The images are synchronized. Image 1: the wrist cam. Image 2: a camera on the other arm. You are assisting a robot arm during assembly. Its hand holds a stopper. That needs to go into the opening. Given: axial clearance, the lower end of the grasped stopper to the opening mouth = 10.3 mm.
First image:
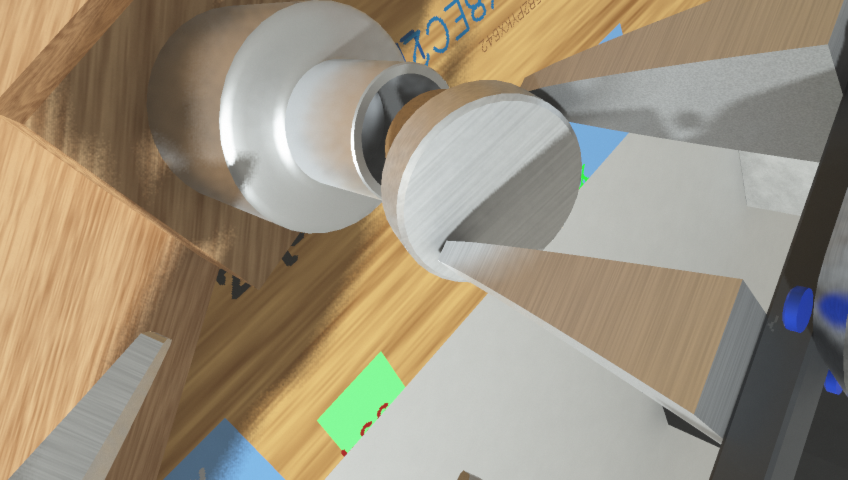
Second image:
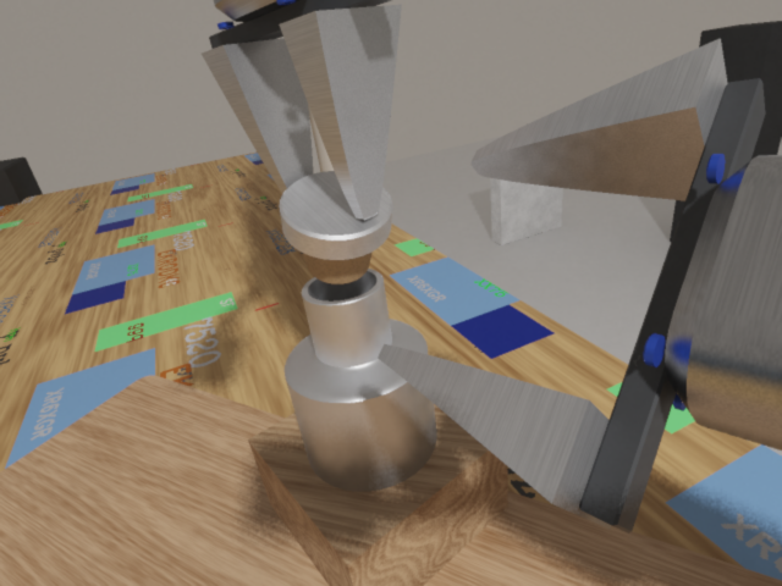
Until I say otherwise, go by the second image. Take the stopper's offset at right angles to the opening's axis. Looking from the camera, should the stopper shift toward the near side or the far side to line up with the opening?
Far side
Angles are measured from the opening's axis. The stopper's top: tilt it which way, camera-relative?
Away from the camera.
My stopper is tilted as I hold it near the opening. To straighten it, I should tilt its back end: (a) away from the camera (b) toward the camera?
a
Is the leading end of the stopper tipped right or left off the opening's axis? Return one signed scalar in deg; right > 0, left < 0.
-7
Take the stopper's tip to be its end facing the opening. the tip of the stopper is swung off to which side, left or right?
left
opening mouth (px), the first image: (410, 134)
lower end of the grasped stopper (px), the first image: (436, 142)
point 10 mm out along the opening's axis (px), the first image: (439, 139)
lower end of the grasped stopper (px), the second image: (338, 261)
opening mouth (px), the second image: (342, 284)
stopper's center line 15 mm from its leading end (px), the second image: (337, 231)
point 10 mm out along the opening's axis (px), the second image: (337, 261)
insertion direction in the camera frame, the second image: [0.12, 0.88, 0.45]
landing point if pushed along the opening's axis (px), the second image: (343, 285)
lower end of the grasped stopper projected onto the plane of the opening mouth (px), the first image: (406, 137)
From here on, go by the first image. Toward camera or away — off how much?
0.9 mm toward the camera.
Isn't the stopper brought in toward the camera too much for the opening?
Yes
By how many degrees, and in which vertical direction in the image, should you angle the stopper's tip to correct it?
16° down
